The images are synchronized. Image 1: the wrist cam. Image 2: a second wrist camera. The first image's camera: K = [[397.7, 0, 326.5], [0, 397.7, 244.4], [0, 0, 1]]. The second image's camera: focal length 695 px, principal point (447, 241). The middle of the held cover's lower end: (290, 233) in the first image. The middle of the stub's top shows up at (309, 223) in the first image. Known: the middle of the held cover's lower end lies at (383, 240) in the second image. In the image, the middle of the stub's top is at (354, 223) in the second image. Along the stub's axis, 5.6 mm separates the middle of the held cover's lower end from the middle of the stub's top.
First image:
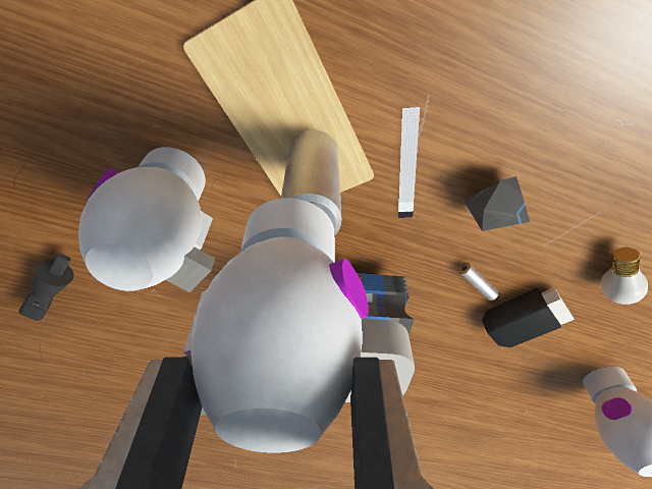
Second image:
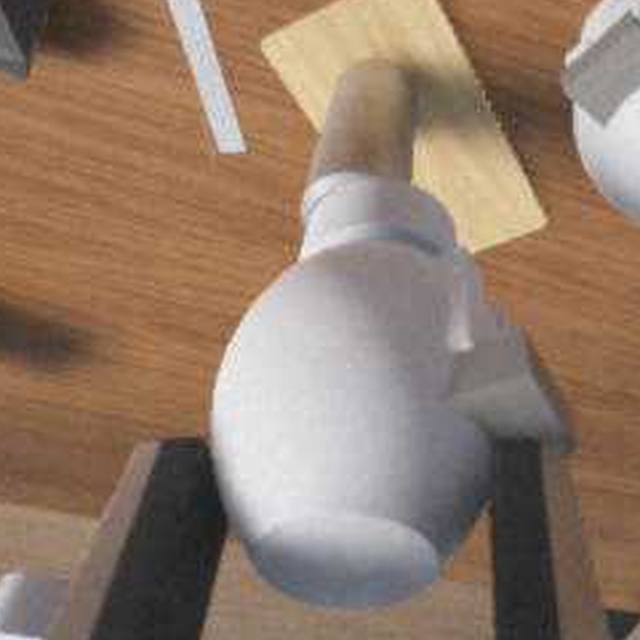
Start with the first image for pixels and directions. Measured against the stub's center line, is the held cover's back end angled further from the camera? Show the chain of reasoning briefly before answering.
Leading end at (290, 233)
50 mm back along its center line: (276, 361)
If it were straight, that would be at (276, 356)
The difference has a component of 5.3 px further from the camera
At about 2.31 px/mm, that's 5.3 / 2.31 = 2.3 mm
Its back end leans asin(2.3 / 50) = 3° that way, so its leading end points nearer to the camera
=> Yes
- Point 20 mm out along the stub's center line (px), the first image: (307, 261)
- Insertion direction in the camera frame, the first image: [0.00, -0.64, 0.77]
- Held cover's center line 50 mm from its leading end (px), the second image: (359, 447)
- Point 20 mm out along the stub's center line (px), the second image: (343, 289)
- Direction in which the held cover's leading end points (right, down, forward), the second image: [0.00, -0.60, 0.80]
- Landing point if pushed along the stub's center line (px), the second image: (385, 223)
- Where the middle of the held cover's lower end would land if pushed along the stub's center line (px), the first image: (291, 223)
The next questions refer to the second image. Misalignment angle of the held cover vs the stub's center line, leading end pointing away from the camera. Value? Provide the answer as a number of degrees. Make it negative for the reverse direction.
3
